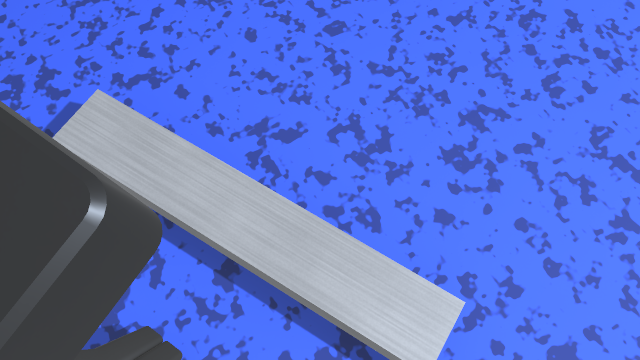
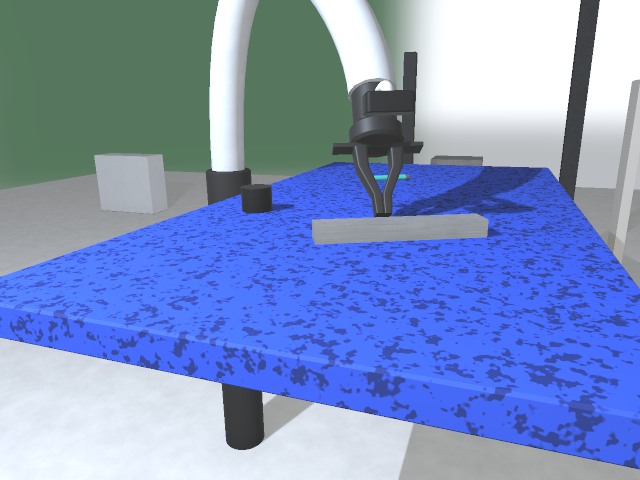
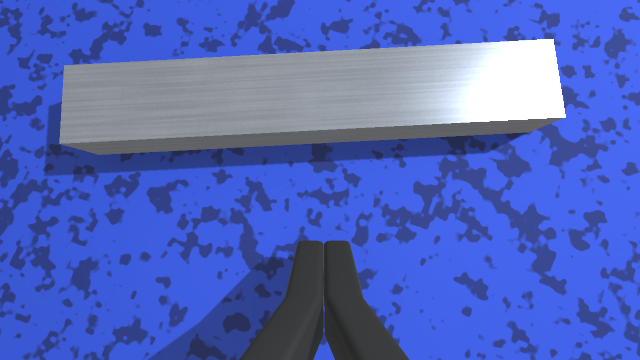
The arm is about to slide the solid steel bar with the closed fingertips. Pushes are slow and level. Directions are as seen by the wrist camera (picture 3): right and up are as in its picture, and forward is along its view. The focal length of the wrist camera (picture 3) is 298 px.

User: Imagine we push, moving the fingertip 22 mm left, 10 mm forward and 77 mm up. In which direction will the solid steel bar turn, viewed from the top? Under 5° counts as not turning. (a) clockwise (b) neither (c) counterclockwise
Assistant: a

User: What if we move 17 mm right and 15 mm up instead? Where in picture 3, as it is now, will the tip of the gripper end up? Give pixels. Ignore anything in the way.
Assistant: [369, 221]

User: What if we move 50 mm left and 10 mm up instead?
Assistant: [192, 235]
